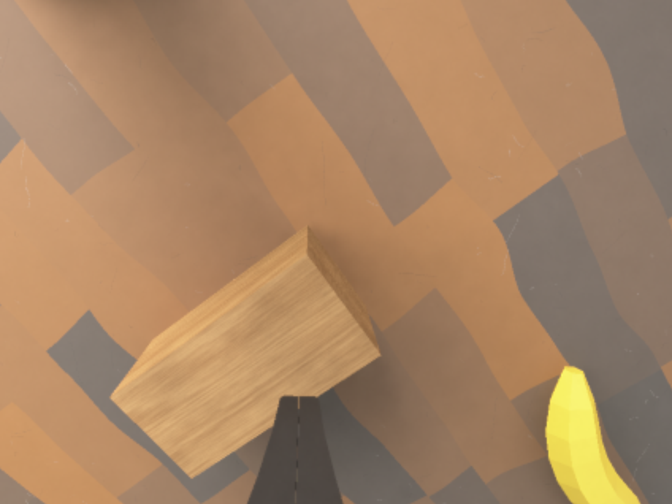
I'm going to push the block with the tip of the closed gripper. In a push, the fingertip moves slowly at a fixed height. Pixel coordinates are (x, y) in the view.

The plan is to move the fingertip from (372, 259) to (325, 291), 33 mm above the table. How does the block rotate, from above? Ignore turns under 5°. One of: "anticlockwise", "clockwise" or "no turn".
no turn
